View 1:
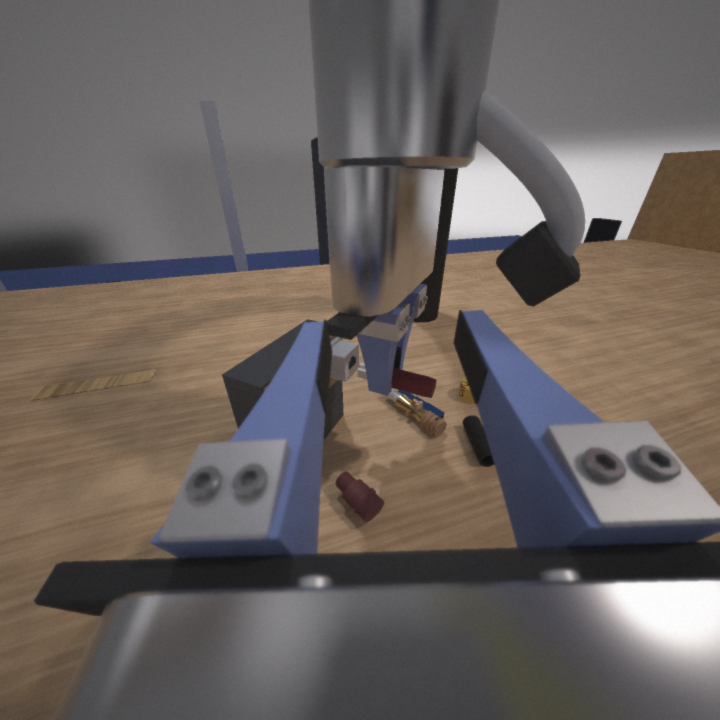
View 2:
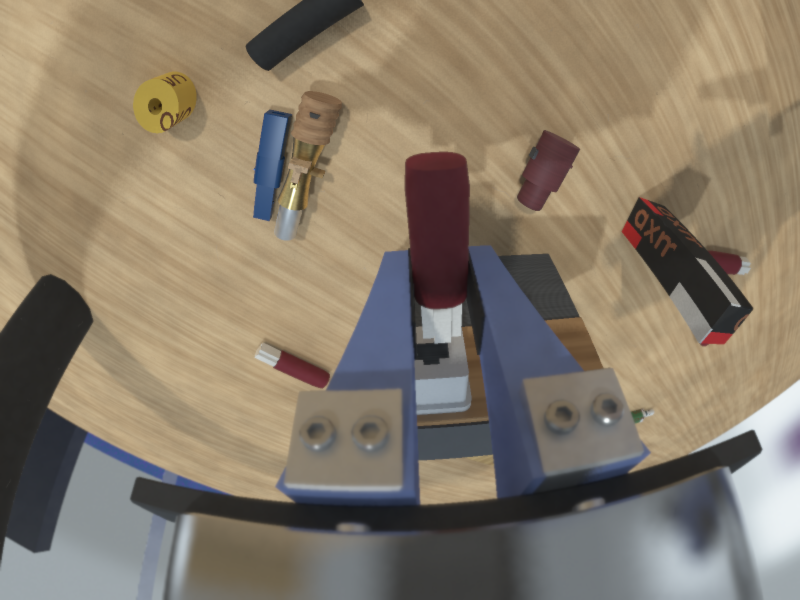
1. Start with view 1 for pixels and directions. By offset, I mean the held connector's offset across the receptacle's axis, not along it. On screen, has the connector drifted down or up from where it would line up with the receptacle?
Down
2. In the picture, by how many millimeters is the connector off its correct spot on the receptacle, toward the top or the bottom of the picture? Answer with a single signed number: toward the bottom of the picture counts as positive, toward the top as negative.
+3.1 mm
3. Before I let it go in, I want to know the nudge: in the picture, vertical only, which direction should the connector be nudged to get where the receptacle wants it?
Up
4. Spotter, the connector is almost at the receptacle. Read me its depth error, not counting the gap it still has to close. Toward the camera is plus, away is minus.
+2.3 mm
